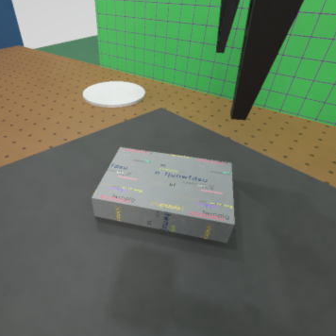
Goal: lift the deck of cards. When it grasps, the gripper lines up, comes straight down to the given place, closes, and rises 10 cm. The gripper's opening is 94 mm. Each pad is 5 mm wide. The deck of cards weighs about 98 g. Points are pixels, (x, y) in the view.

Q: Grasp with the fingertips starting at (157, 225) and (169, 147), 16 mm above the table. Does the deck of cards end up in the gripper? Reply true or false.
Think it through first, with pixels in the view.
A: Way in: clear.
The fingers overlap it by 3 mm from their tips.
Width at the pads: 67 mm
Once gripped, the pads press on it head-on.
Weight: about 98 g
Center of mass: (165, 188), 2 mm horizontally from the middle of where it's gripped
The pads can hold that.
Answer: true
